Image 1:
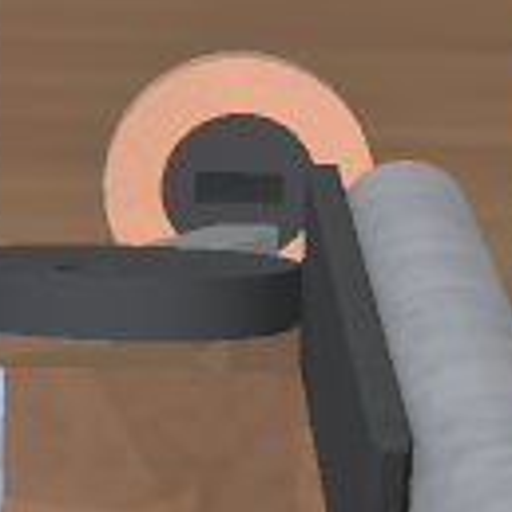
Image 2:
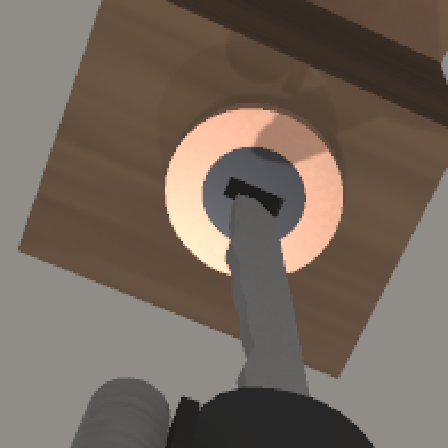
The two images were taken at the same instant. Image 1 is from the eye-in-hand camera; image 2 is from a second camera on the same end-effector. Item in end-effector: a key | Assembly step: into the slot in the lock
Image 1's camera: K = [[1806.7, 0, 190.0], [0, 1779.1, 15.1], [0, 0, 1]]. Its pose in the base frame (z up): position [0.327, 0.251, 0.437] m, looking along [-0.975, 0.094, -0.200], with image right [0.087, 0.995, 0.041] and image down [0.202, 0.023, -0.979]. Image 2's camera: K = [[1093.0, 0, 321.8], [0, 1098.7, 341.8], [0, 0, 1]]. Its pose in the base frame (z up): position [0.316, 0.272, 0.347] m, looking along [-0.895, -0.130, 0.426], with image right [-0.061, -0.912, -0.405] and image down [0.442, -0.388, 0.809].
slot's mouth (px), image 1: (239,188)
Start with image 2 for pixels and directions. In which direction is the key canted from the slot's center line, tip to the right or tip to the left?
left
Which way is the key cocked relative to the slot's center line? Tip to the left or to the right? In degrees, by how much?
left, 14.2°
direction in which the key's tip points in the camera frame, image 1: [0.24, 0.05, 0.97]
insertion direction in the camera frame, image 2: [0.02, -0.46, 0.89]
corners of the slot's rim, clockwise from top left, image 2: (230,176), (285,199), (276,217), (222,194)
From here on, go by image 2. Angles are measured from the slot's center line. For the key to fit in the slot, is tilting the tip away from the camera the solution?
Yes
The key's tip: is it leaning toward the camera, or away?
toward
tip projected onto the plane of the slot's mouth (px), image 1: (256,208)
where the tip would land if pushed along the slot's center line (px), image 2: (248,180)
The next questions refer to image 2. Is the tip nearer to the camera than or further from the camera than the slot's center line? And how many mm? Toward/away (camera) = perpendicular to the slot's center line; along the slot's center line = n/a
nearer, 1.9 mm
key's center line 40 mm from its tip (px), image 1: (121,288)
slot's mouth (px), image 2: (253,197)
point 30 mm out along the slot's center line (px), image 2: (230,300)
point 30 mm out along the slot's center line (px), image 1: (271,322)
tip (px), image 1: (264,239)
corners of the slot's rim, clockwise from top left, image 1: (195,171), (284,173), (282,204), (194,202)
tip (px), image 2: (242,203)
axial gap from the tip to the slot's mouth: 8.1 mm
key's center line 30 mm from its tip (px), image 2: (273,400)
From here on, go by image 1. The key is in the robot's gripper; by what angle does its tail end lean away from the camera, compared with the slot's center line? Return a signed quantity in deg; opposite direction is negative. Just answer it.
-18.3
